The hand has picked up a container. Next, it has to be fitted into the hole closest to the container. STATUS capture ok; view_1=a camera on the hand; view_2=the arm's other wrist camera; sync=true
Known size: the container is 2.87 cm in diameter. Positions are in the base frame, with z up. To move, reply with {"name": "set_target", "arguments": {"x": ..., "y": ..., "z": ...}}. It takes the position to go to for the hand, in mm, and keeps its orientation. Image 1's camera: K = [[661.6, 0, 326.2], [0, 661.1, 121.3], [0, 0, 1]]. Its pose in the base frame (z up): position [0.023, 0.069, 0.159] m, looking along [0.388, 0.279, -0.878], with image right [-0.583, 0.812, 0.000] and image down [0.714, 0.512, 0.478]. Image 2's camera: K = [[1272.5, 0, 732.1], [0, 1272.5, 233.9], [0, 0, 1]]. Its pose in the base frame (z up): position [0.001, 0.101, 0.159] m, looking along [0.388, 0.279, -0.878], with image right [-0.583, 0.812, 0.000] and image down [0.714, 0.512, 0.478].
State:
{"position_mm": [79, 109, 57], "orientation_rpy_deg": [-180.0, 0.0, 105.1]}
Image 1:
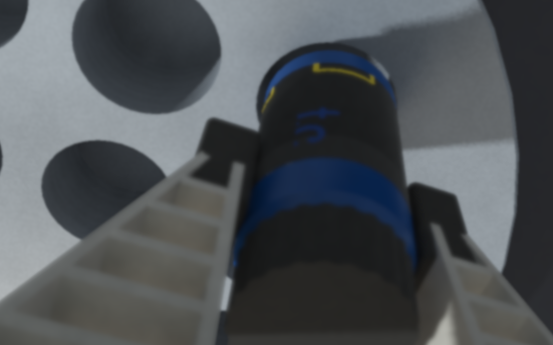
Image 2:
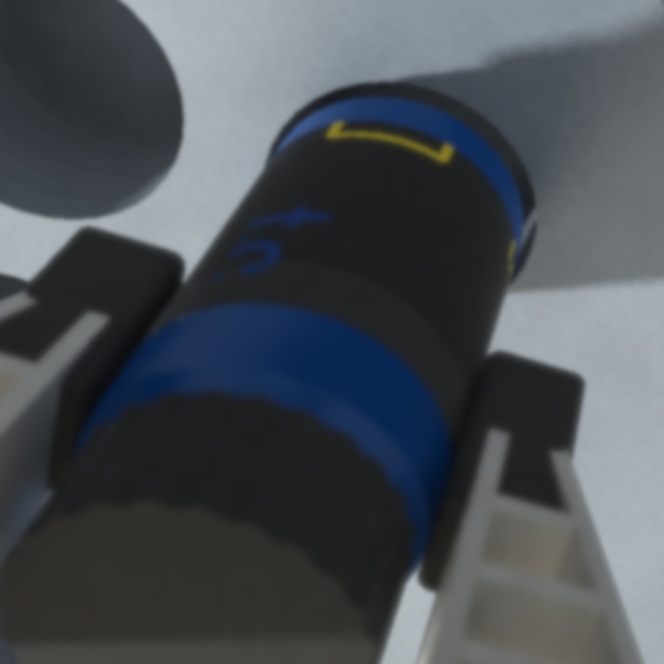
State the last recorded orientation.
[-180.0, 0.0, 105.1]
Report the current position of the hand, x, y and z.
[79, 109, 57]
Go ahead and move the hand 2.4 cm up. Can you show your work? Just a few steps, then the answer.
Now at [79, 109, 57]
Move by [0, 0, 24]
x: 79 + 0 = 79
y: 109 + 0 = 109
z: 57 + 24 = 81
Answer: {"name": "set_target", "arguments": {"x": 79, "y": 109, "z": 81}}
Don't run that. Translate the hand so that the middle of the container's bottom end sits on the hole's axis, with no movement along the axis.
{"name": "set_target", "arguments": {"x": 81, "y": 109, "z": 57}}
